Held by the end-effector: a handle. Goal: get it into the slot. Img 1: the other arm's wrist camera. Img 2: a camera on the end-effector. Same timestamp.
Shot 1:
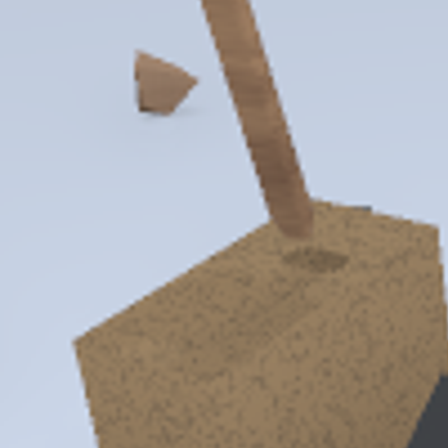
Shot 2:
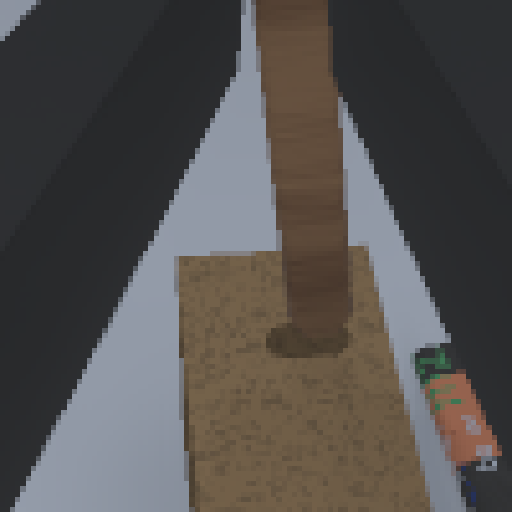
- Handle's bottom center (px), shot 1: (298, 236)
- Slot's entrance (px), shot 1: (315, 259)
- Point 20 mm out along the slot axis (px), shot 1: (298, 151)
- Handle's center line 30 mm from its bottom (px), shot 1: (246, 69)
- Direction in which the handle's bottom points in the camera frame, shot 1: [0.20, 0.86, 0.48]
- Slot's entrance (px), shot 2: (308, 339)
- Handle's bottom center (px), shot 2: (321, 330)
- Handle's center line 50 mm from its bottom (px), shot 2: (298, 65)
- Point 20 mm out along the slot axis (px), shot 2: (313, 241)
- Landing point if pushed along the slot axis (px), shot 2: (320, 360)
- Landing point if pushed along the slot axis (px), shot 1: (304, 271)
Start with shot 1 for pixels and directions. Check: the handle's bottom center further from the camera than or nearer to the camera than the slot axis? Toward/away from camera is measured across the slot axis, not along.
Nearer
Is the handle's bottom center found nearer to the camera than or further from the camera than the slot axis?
Nearer
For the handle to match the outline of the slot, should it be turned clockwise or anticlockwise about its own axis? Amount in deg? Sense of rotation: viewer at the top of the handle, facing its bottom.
Anticlockwise, 1°
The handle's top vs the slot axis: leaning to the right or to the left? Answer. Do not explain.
Left
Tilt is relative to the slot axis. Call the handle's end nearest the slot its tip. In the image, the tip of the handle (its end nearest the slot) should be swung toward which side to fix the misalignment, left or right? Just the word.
left
